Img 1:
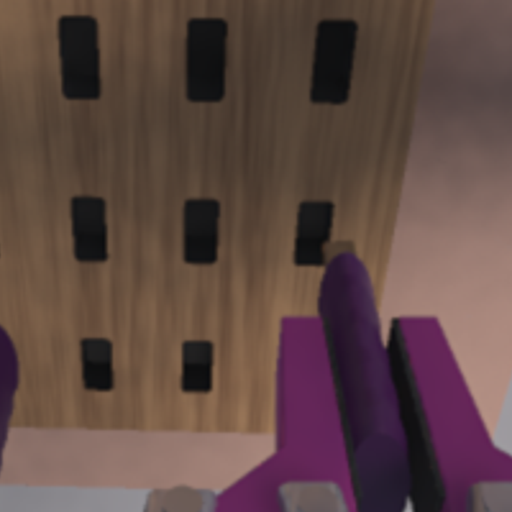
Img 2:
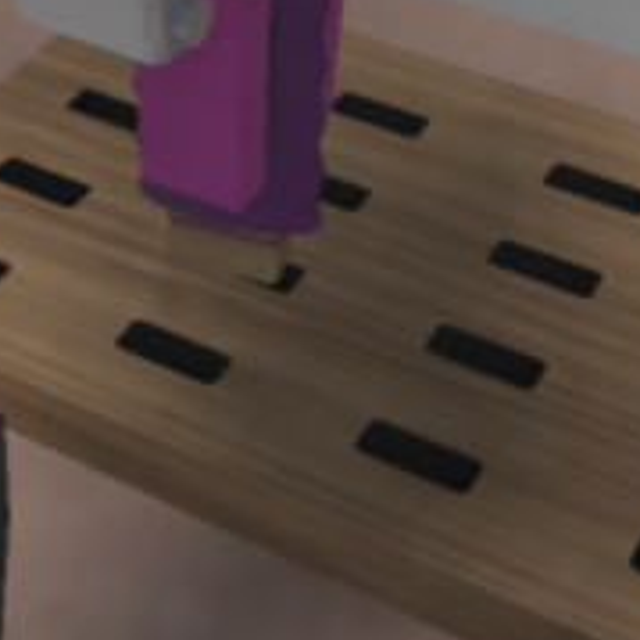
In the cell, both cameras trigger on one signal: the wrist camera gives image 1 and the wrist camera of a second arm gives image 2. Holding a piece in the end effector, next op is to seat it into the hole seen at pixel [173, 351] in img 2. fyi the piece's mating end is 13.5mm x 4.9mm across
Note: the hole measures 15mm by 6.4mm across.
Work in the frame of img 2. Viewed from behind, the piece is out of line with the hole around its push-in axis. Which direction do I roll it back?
Clockwise
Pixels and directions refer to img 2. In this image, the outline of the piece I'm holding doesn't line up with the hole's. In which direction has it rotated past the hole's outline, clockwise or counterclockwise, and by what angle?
Counterclockwise, 8.0°.
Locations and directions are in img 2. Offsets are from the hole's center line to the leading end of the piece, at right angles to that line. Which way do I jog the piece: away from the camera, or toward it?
away
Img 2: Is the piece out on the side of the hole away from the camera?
No
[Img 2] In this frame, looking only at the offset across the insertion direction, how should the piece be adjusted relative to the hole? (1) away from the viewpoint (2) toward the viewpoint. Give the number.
1
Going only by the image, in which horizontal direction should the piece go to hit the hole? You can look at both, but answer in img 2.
Leftward
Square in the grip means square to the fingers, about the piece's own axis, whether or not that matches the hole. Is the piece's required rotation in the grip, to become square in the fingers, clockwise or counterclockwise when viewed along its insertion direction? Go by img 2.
Clockwise
